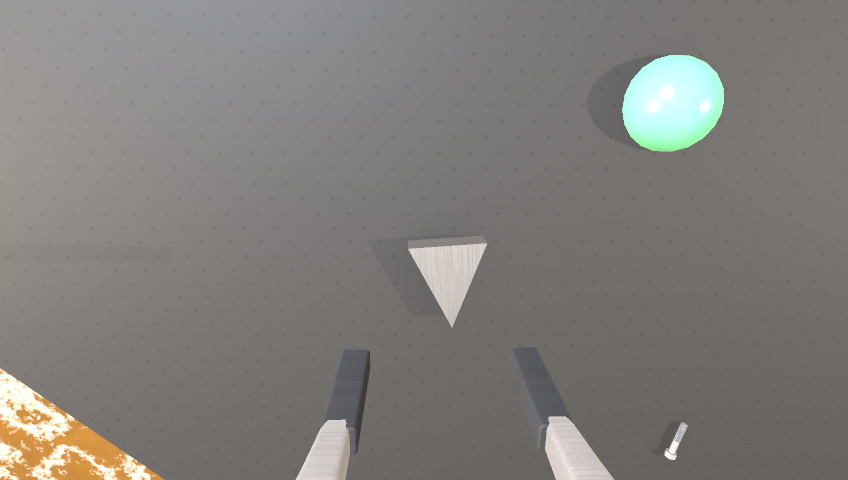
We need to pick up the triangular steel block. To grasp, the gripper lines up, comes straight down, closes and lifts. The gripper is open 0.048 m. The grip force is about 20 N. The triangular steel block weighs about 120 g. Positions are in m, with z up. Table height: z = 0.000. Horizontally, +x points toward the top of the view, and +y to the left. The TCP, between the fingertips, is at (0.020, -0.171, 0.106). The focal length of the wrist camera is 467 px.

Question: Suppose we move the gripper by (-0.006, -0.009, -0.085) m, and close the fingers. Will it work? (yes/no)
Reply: no
